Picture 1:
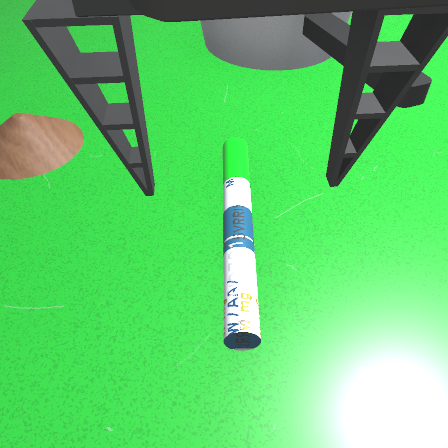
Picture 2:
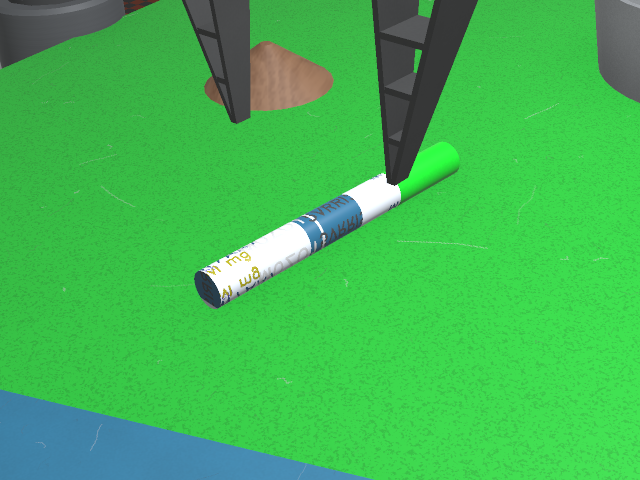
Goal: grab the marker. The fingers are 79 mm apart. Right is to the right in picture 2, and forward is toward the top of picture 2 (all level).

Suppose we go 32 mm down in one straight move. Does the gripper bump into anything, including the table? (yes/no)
no
